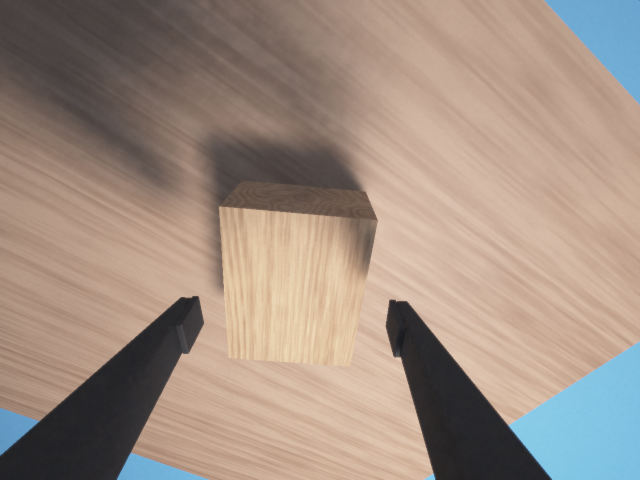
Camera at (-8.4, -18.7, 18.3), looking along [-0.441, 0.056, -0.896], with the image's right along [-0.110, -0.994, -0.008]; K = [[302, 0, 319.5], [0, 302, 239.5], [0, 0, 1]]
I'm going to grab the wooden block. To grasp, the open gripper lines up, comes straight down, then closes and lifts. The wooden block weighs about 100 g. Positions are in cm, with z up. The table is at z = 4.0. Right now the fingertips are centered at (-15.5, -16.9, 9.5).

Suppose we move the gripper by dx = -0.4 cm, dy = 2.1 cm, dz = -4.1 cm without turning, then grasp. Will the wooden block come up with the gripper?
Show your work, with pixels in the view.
Open fingertips: (193, 266) and (329, 268)
Their height above the table: 1.4 cm
Way in: a finger hits the wooden block at (335, 284).
Answer: No

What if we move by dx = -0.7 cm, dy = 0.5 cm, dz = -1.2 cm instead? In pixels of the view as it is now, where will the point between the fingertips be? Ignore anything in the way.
(288, 307)

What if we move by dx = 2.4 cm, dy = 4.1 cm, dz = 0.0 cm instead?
(164, 264)

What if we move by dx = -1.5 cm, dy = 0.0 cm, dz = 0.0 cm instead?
(300, 340)

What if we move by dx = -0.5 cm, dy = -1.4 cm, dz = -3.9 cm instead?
(331, 264)

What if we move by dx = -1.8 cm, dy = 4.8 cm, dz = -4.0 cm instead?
(214, 295)

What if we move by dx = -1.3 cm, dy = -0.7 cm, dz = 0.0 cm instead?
(317, 336)

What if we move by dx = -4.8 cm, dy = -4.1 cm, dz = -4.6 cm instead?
(385, 318)

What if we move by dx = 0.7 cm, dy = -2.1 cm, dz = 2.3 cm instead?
(357, 339)
